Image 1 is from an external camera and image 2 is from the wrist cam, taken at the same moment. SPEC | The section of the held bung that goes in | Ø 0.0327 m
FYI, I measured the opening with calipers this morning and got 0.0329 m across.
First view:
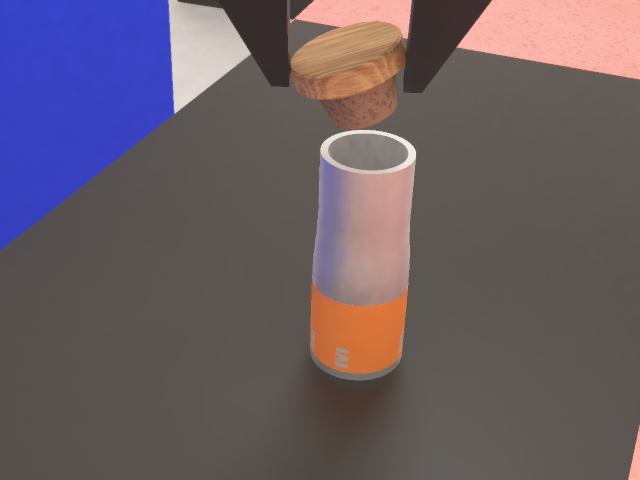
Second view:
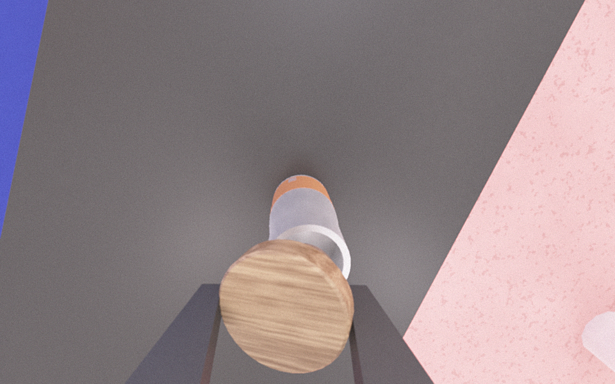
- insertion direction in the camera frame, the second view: [-0.05, -0.25, 0.97]
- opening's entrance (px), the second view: (308, 264)
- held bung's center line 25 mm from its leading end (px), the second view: (283, 308)
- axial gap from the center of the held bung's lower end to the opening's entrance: 15.4 mm
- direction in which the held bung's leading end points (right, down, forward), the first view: [0.30, 0.80, 0.52]
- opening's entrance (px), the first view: (368, 151)
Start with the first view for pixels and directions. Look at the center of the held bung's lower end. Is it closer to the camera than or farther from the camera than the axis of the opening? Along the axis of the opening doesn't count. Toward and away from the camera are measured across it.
farther
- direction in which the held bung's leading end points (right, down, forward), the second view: [0.28, -0.25, 0.93]
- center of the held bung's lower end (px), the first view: (364, 112)
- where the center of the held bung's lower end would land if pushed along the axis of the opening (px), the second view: (303, 256)
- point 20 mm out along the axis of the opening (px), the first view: (371, 106)
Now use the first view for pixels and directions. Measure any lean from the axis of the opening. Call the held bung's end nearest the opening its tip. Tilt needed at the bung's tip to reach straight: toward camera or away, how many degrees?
Toward, 2°
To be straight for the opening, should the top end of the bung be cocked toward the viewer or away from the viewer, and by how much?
Away from the viewer, 2°
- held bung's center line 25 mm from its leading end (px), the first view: (347, 56)
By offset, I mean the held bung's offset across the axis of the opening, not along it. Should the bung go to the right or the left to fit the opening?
It should go to the right.
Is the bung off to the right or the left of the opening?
It's off to the left.
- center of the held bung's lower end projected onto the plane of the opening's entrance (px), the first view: (362, 146)
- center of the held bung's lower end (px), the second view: (304, 273)
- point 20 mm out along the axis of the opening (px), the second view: (310, 288)
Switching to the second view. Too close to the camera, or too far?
Too close.
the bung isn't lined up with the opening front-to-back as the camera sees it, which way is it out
forward, toward the camera
